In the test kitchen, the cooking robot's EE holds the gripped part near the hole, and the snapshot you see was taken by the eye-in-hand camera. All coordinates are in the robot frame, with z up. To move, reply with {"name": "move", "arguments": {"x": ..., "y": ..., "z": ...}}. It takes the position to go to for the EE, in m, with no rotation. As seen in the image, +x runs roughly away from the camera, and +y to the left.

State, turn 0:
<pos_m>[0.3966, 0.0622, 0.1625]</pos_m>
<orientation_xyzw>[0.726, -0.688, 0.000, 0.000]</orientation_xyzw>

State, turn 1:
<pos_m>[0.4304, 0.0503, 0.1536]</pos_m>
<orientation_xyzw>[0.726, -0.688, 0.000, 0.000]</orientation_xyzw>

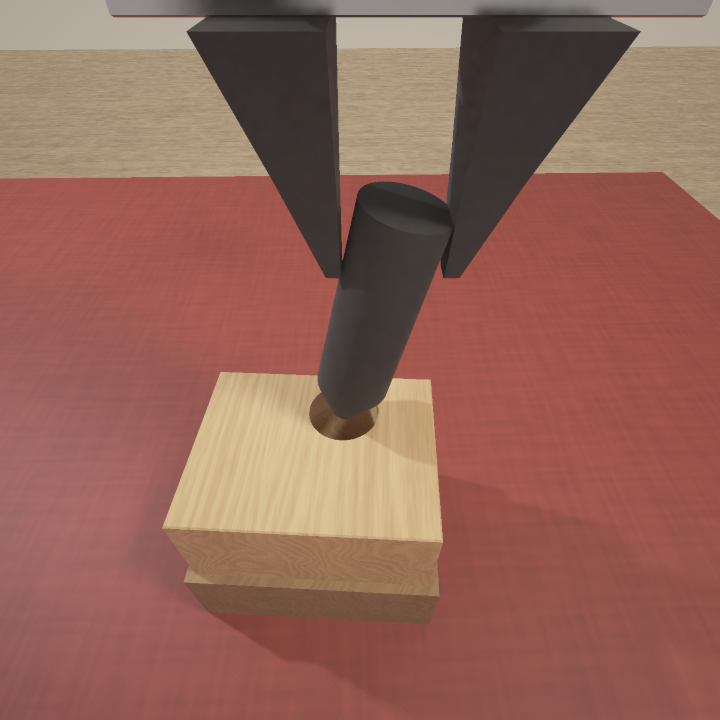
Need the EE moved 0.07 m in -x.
{"name": "move", "arguments": {"x": 0.3604, "y": 0.0503, "z": 0.1536}}

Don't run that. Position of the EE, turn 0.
[0.3966, 0.0622, 0.1625]

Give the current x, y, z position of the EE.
[0.4304, 0.0503, 0.1536]

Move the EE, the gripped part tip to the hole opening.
{"name": "move", "arguments": {"x": 0.4304, "y": 0.0508, "z": 0.1509}}
